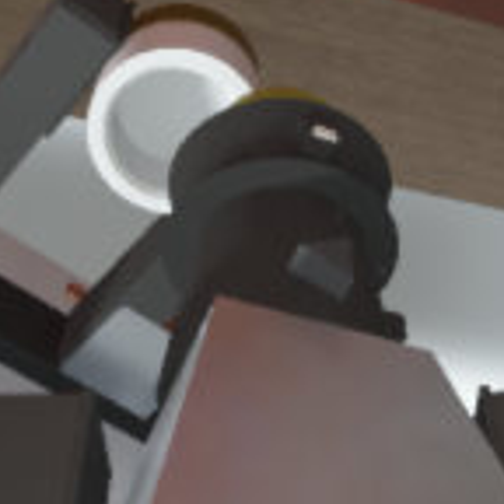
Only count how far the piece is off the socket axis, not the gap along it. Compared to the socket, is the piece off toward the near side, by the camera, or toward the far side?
Toward the near side, 1 mm.
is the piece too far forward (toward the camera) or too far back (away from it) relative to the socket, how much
too far forward, 1 mm
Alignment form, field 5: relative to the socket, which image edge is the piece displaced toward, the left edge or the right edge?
Right edge
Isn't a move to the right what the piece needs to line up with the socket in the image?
No
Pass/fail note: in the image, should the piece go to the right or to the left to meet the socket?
To the left
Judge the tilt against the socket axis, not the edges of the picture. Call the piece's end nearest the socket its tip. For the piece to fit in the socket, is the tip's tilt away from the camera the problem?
No
